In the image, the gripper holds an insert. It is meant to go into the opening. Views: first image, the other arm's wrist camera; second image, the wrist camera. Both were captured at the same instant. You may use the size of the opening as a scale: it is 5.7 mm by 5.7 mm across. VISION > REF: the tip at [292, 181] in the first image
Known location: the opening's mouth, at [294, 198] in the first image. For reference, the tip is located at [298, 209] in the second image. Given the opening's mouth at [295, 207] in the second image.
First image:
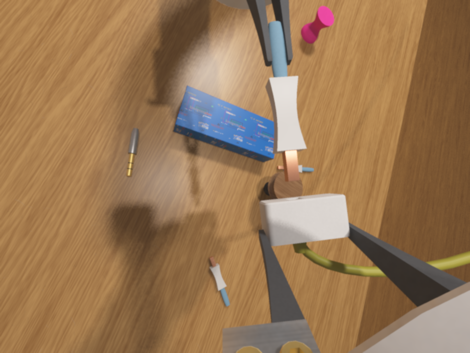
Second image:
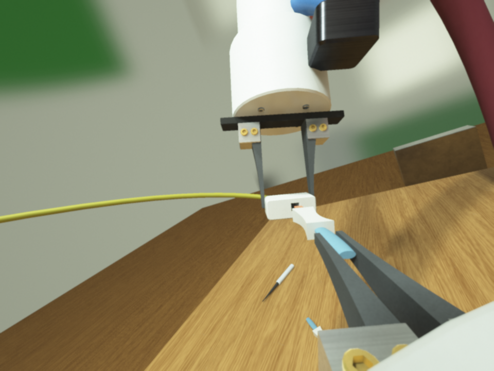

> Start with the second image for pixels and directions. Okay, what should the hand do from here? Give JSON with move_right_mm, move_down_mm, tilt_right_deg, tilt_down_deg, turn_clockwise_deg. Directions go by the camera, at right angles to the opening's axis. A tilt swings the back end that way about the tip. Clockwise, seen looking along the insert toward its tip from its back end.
{"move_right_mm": 0.0, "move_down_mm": 0.0, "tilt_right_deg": 0, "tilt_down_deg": 0, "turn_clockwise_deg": 0}
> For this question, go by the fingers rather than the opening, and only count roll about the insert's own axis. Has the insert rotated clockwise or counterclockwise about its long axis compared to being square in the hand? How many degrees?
Hard to tell from this view: somewhere between 6° clockwise and 28° counterclockwise. A closer look or another angle would help.
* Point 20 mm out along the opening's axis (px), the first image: [289, 154]
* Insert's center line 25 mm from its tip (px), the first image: [286, 126]
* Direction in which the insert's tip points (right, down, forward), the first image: [0.10, 0.99, -0.04]
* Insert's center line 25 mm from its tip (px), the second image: [308, 218]
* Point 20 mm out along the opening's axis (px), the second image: [302, 213]
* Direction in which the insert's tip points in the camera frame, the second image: [0.00, -0.10, 0.99]
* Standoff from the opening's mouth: 7.9 mm
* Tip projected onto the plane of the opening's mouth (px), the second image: [295, 207]
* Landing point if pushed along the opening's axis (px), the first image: [294, 198]
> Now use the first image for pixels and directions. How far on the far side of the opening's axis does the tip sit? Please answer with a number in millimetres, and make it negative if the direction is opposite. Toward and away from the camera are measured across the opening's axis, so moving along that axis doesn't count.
0.0
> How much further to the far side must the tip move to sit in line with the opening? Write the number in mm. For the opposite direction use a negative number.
0.0
